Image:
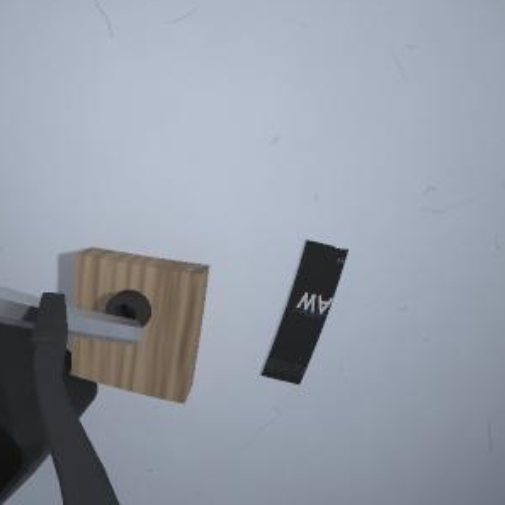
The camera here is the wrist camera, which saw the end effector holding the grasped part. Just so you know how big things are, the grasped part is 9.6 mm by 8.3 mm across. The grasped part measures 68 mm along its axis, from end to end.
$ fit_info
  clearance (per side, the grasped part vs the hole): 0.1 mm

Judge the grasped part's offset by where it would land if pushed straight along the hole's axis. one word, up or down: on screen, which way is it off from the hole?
down
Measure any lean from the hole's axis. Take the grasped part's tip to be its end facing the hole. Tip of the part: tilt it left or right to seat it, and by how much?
Left by 24°
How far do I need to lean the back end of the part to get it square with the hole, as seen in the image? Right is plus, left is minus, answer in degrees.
24°
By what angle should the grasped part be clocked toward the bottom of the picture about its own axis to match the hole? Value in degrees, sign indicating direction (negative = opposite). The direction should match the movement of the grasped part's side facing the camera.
4
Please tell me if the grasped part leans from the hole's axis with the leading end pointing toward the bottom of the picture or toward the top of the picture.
Down
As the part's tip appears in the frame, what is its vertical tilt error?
Tip tilted down
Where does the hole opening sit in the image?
(125, 315)
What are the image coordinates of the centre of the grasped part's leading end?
(135, 332)
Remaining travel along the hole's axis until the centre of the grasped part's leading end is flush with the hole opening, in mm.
4 mm
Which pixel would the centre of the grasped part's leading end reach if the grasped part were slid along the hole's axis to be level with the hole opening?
(138, 328)
